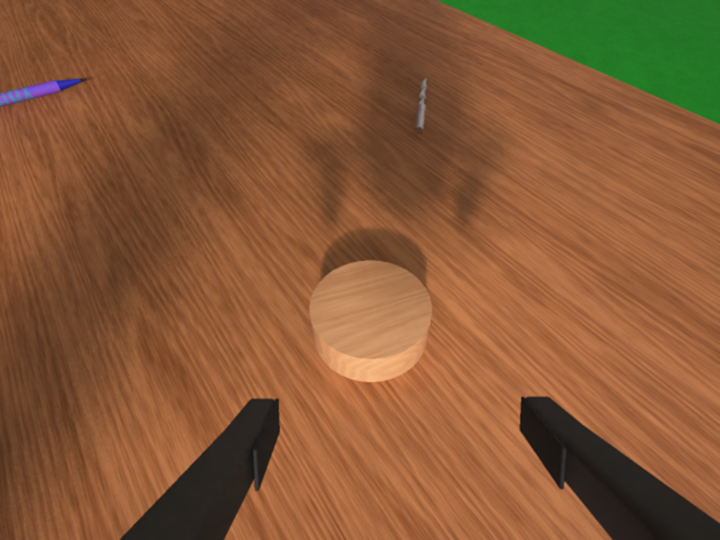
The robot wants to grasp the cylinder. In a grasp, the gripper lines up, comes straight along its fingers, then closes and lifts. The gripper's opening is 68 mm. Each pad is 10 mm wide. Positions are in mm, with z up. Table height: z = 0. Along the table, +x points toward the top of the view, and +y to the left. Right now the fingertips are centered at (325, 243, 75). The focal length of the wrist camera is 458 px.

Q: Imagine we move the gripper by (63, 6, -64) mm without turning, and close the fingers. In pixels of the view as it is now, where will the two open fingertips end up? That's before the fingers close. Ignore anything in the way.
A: (301, 346) and (443, 345)

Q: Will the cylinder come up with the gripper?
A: Yes.
